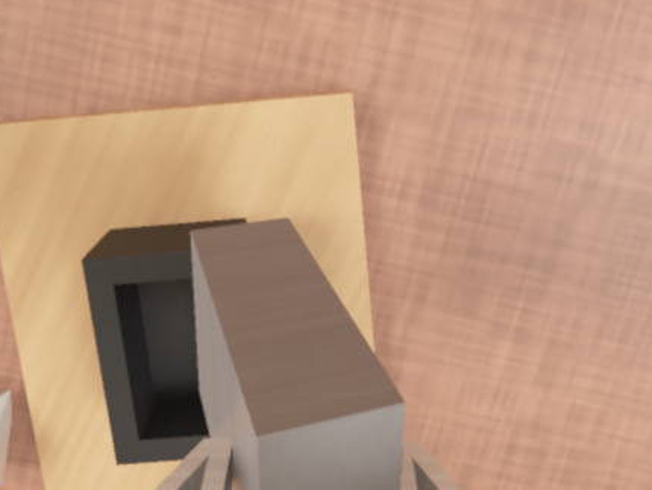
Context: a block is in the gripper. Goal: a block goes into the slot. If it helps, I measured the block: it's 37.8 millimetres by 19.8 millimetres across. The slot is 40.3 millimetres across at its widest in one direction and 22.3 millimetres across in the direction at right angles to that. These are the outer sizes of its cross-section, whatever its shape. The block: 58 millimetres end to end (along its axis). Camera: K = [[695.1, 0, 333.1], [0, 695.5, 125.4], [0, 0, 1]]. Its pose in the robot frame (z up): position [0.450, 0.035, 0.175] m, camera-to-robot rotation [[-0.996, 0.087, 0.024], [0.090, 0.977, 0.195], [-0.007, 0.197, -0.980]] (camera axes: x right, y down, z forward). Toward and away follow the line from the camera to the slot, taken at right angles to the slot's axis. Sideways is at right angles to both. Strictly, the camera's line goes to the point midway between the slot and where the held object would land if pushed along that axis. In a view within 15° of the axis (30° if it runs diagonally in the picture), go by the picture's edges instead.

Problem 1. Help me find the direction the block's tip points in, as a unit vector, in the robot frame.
[0.32, -0.15, -0.94]
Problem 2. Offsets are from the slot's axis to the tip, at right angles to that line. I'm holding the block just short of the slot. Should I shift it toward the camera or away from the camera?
I should shift it away from the camera.
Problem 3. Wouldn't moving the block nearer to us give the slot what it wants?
No
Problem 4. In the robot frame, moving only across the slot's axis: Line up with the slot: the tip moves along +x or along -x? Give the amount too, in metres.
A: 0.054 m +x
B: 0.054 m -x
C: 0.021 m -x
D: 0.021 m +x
D
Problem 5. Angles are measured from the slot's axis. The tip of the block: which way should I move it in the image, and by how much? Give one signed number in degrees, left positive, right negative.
-21°
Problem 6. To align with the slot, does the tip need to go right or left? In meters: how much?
0.010 m left
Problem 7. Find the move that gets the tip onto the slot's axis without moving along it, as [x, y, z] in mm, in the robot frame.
[20.6, 19.1, 0.0]
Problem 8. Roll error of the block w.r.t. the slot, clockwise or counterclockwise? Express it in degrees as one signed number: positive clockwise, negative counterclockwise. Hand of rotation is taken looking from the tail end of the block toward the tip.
5
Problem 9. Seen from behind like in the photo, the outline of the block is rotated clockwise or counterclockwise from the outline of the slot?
clockwise
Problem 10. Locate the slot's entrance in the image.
[173, 360]
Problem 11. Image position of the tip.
[242, 305]
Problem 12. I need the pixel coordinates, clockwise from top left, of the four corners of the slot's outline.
[113, 284], [209, 276], [230, 433], [138, 440]
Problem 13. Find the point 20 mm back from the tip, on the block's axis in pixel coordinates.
[265, 363]
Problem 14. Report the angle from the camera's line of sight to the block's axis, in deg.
34
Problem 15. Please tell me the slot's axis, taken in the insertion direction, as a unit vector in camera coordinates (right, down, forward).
[0.01, -0.20, 0.98]
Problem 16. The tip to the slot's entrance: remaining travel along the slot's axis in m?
0.014 m
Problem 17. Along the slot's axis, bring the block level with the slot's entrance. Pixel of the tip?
[251, 277]
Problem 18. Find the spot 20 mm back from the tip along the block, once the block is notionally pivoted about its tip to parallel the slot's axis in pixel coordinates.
[228, 355]
